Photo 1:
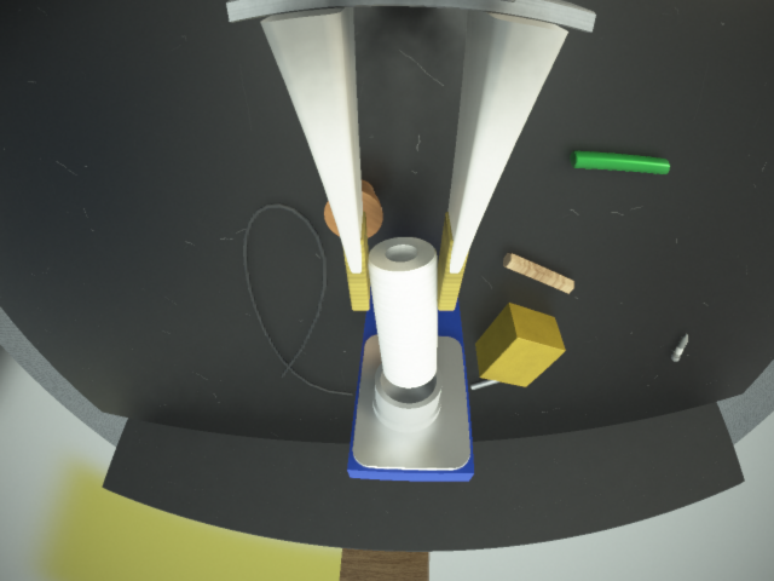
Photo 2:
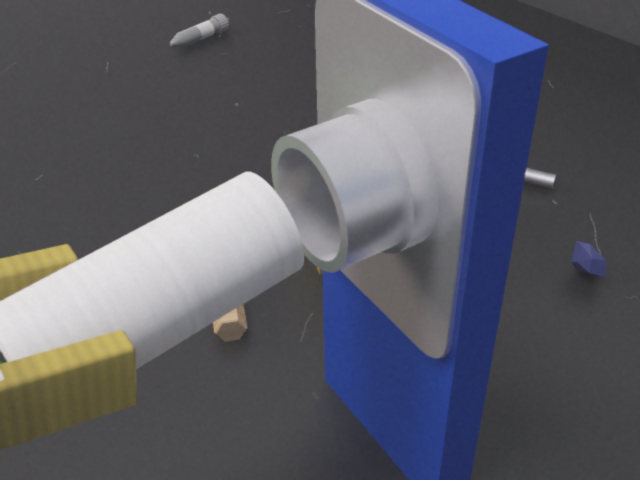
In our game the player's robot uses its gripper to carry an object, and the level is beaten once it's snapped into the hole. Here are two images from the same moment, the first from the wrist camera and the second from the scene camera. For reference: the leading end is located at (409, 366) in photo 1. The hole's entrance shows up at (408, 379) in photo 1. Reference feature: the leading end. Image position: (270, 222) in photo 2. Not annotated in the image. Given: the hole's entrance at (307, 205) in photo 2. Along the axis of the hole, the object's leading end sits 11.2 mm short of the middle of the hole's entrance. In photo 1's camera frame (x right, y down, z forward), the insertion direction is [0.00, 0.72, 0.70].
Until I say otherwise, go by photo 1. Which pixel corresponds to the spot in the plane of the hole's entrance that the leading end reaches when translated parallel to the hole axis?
(408, 377)

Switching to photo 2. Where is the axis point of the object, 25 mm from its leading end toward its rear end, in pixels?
(188, 269)

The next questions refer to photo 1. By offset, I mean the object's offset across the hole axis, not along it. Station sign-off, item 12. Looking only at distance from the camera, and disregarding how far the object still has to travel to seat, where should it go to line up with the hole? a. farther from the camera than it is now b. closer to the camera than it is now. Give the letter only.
b

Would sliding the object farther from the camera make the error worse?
Yes

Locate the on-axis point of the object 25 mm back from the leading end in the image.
(407, 333)

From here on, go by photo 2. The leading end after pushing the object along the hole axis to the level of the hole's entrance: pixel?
(307, 207)

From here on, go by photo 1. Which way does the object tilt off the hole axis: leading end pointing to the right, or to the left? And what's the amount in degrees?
Right, 5 degrees

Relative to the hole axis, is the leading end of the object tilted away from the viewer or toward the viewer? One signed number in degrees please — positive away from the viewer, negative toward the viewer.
-5

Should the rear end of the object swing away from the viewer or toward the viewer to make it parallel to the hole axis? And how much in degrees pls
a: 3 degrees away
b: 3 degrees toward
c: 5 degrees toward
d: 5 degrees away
c

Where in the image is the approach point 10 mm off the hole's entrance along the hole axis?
(409, 369)

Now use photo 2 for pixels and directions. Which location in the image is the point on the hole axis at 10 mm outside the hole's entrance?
(274, 218)

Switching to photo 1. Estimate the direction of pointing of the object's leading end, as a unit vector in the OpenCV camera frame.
[0.08, 0.78, 0.62]

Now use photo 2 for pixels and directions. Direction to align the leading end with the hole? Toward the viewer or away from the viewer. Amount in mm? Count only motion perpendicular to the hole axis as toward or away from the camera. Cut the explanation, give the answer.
Toward, 1 mm
